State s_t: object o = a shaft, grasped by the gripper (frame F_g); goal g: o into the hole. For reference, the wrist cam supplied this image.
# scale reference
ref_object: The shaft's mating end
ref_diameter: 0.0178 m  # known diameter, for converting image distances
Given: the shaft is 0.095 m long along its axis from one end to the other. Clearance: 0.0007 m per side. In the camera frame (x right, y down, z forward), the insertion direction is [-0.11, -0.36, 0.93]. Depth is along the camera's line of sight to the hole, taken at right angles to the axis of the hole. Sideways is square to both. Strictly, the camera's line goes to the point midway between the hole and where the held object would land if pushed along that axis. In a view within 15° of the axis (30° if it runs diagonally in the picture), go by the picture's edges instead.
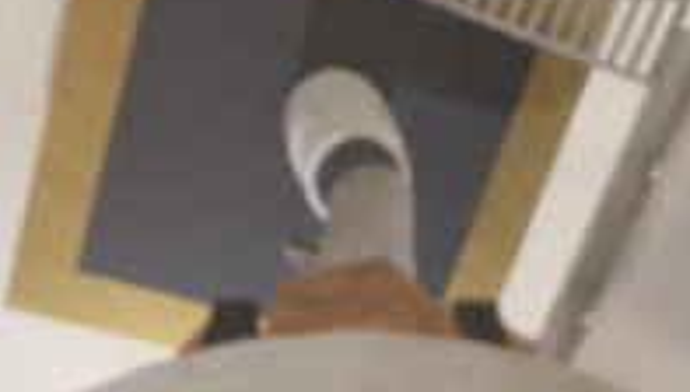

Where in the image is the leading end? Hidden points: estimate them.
[371, 202]
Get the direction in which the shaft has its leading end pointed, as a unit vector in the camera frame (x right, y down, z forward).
[0.04, -0.37, 0.93]
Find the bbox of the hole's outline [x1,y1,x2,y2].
[314, 136, 402, 222]
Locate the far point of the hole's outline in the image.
[373, 219]
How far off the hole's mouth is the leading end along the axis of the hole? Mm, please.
Hard to tell from this far: roughly 0 to 11 mm. A closer look would help.
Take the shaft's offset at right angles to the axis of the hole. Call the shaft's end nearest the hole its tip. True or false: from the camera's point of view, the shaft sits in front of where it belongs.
False
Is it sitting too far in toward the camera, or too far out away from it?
Too far out away from it
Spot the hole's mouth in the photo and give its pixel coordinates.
[358, 180]
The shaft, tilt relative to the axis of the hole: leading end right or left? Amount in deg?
Right, 8°
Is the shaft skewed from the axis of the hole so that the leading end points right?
Yes
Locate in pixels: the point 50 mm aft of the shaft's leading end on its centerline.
[363, 290]
